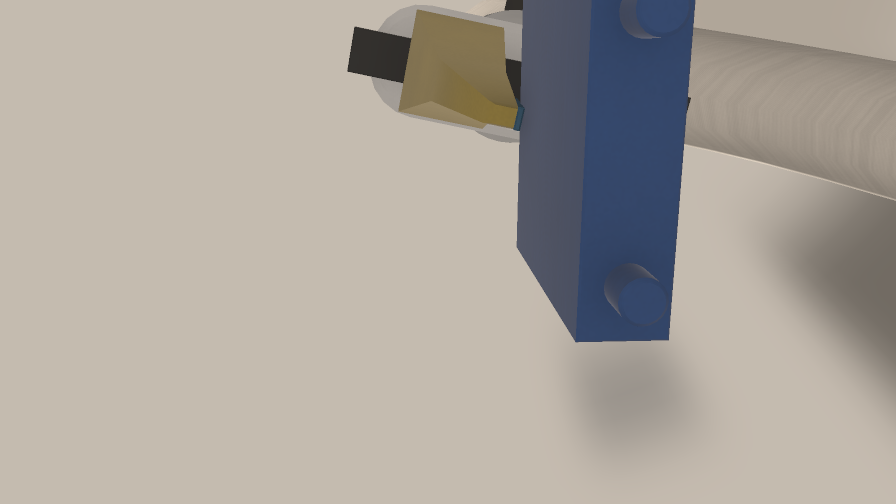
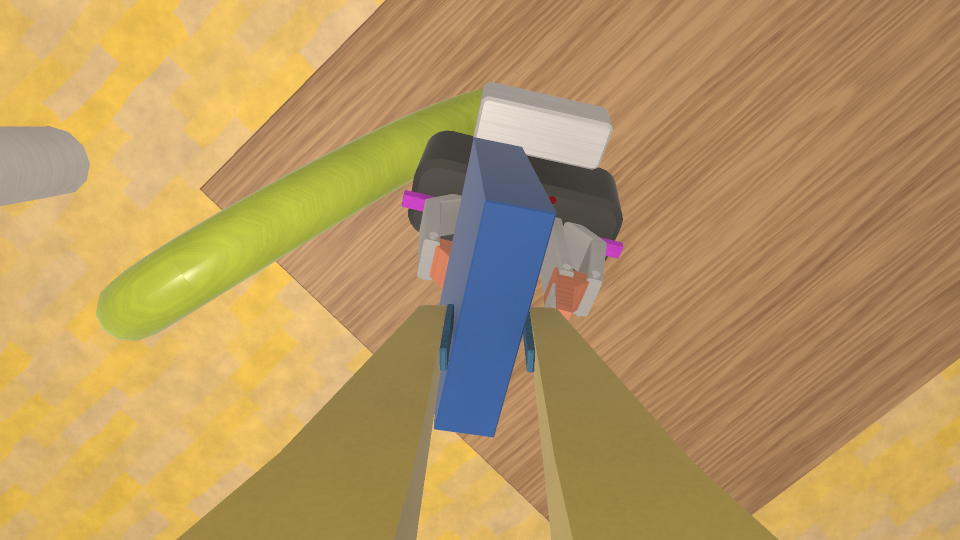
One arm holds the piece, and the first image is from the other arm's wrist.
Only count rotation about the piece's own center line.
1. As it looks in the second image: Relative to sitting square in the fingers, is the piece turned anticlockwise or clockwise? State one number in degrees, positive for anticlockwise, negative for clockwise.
-11
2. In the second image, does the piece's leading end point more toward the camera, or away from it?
Away
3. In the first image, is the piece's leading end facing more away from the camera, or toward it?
Toward
